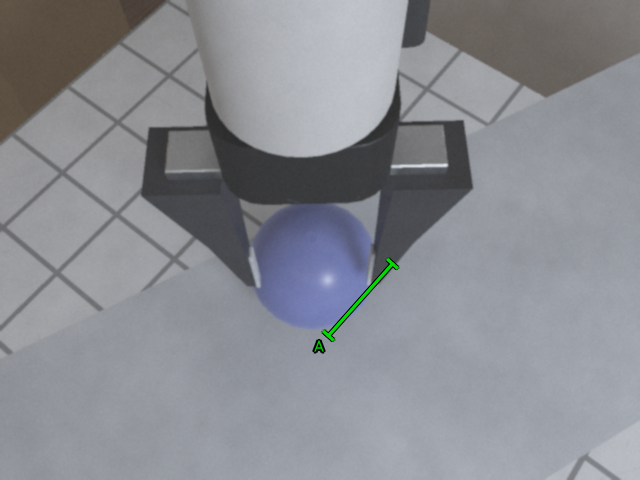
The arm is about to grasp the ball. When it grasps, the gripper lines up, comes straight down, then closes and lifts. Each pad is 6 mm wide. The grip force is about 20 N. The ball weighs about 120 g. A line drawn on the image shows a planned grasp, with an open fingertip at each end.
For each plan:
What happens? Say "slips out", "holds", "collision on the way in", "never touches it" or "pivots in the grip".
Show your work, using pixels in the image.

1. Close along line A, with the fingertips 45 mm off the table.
Open fingertips: [328, 335] and [392, 263]
Way in: clear.
The fingers overlap it by 8 mm from their tips.
They meet a corner or a slope.
That's too steep for friction to hold.
Answer: slips out
